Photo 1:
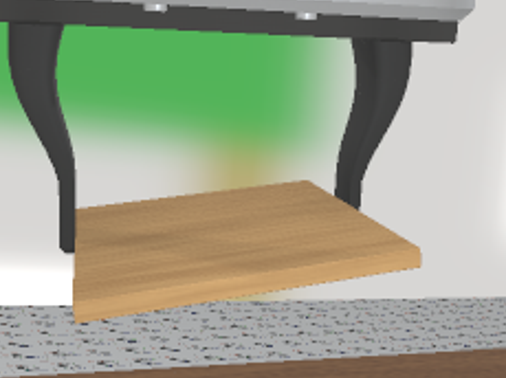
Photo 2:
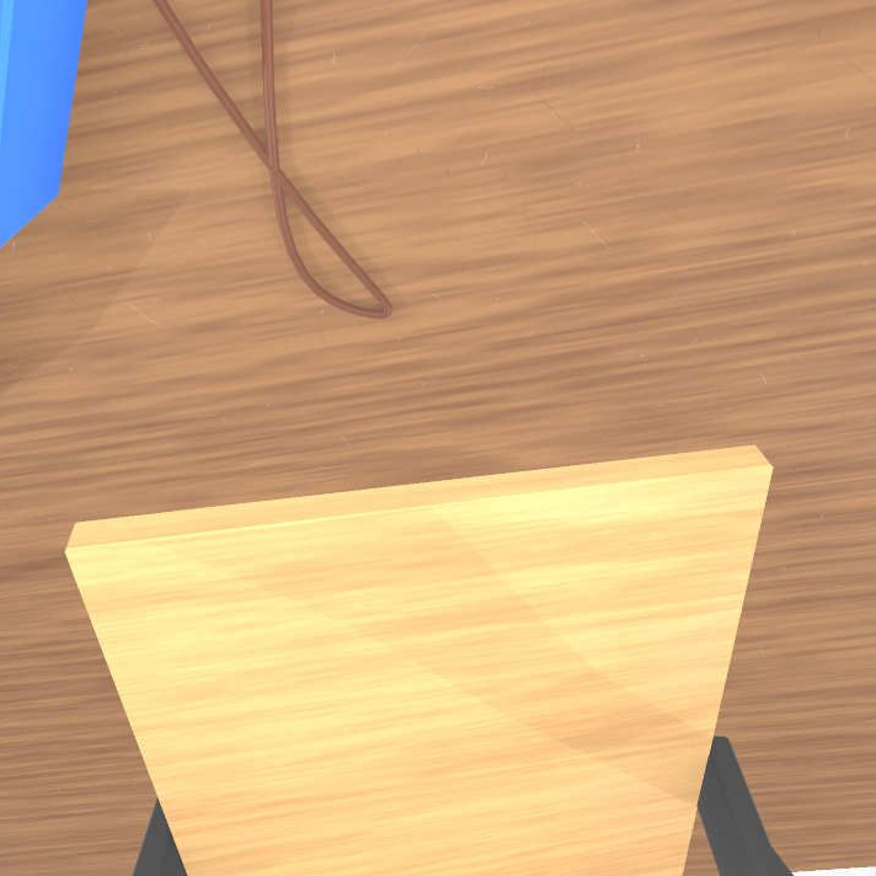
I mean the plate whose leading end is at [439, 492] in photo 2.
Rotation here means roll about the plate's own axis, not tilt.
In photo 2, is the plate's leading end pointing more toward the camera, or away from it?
Toward
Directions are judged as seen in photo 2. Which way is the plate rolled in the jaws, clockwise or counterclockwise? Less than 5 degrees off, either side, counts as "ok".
Counterclockwise
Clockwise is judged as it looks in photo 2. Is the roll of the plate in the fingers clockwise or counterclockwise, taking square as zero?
Counterclockwise
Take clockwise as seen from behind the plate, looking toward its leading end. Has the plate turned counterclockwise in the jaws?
No
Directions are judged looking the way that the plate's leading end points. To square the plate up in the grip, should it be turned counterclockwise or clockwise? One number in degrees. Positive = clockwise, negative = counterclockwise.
-6
